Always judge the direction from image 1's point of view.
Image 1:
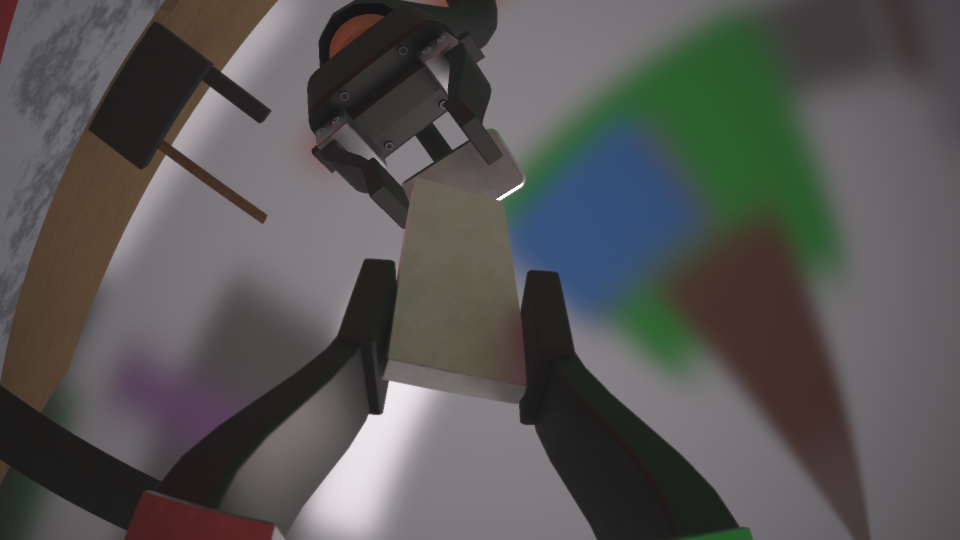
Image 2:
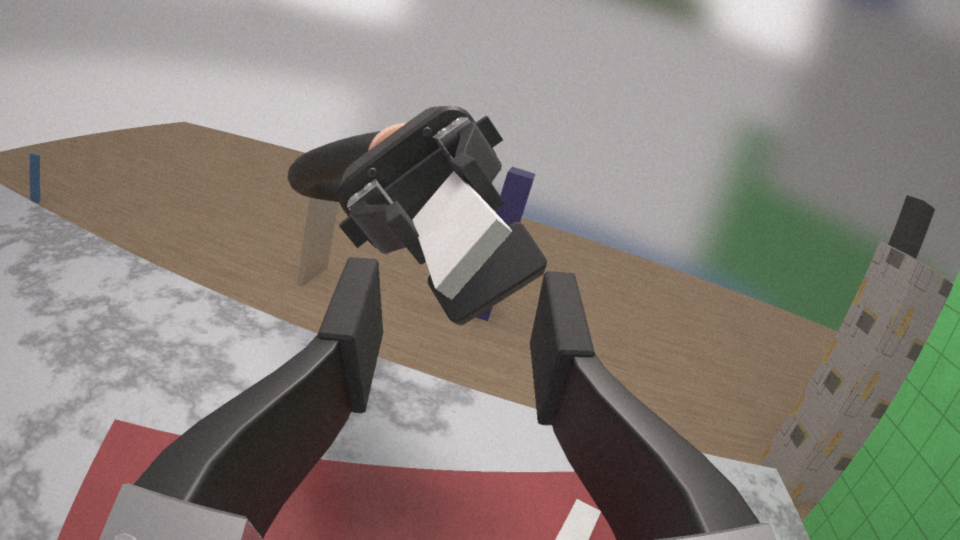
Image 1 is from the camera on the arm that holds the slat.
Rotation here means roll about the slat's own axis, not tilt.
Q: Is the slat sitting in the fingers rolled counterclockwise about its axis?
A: No
